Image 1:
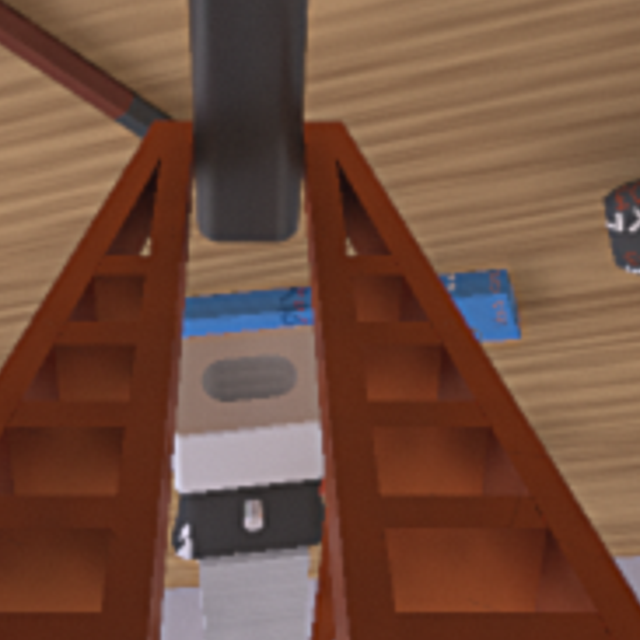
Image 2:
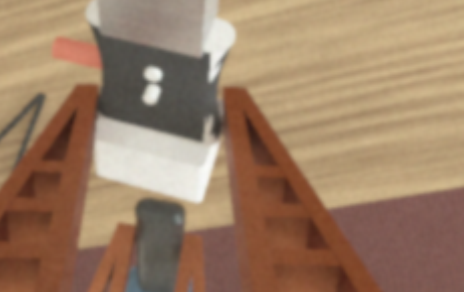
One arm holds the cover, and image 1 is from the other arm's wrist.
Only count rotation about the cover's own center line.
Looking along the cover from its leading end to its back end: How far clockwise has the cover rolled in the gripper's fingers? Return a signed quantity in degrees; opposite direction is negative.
-16

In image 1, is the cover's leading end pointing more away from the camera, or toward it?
toward

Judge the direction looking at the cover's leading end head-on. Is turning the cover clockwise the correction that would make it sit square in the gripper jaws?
yes

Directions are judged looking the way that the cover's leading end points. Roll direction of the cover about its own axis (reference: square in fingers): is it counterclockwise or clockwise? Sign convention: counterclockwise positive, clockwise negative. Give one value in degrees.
-16

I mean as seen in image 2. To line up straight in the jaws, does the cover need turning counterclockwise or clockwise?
counterclockwise
